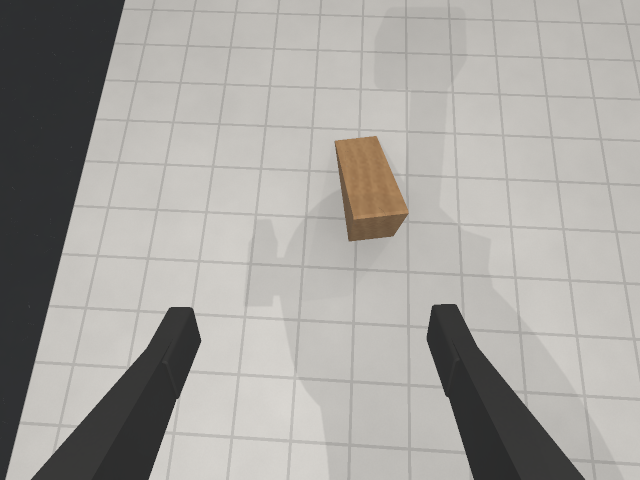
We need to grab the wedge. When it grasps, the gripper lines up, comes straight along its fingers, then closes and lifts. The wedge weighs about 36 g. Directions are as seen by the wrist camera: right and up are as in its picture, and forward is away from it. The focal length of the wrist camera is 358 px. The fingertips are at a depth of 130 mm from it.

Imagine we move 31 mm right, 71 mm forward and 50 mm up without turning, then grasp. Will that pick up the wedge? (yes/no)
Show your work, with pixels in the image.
Open fingertips: (296, 206) and (446, 204)
Their height above the table: 47 mm
Way in: clear.
The fingers overlap it by 6 mm from their tips.
Width at the pads: 30 mm
Once gripped, the pads press on it head-on.
Weight: about 36 g
Center of mass: (367, 193)
The pads can hold that.
Answer: yes

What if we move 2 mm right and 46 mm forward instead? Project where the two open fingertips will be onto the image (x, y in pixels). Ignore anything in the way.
(234, 302) and (405, 301)
